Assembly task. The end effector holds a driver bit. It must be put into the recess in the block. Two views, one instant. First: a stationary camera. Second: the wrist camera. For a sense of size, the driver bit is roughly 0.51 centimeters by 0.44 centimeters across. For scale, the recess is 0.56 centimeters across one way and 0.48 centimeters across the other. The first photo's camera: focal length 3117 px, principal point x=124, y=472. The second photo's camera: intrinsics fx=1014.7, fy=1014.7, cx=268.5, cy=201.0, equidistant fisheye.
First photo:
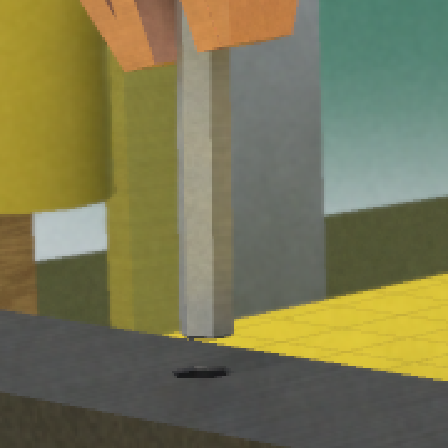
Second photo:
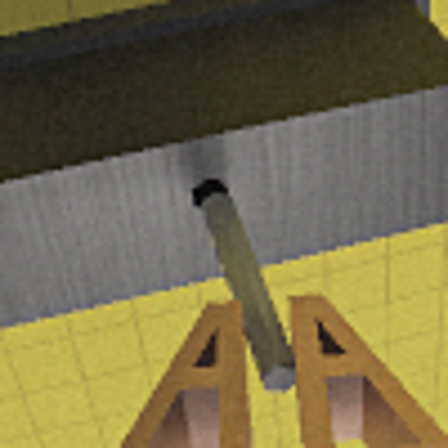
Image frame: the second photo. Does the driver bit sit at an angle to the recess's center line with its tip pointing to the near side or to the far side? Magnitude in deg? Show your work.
If it were straight, the driver bit would be seen about 40° from end-on
It's seen about 36° from end-on
Its back end leans 40 - 36 = 4° to the near side, so its tip points to the far side
So: far side, 4°

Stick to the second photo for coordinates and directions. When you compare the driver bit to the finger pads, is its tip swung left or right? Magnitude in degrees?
left, 11°

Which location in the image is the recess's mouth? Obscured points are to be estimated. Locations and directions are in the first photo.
x=202, y=372

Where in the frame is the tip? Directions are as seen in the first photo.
x=206, y=336

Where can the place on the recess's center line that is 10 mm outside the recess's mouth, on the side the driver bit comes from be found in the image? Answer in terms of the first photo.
x=198, y=265

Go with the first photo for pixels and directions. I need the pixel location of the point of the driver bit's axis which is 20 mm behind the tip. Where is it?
x=203, y=117

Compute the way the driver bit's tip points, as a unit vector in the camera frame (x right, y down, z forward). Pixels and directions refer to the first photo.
[0.02, 0.99, 0.17]

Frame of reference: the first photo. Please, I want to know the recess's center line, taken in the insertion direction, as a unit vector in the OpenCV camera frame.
[0.04, 0.97, 0.23]

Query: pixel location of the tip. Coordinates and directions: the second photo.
x=216, y=205

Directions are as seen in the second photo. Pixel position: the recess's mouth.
x=210, y=194

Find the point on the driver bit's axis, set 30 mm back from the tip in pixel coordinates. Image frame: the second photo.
x=267, y=341

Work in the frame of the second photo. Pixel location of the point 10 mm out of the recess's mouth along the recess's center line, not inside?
x=226, y=236

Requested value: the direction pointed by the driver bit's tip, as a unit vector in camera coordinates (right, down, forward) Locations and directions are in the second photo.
[-0.25, -0.55, 0.79]

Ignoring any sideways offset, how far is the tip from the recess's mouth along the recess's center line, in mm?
3.3 mm

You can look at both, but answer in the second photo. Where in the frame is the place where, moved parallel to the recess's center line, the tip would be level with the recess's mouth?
x=211, y=191

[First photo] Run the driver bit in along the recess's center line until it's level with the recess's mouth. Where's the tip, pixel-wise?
x=208, y=371

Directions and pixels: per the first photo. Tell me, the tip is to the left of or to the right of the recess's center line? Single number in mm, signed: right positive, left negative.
0.5

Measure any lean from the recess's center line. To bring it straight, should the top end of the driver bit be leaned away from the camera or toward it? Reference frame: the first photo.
Lean it 4 degrees toward the camera.

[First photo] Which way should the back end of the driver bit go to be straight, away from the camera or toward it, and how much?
Toward the camera, 4 degrees.
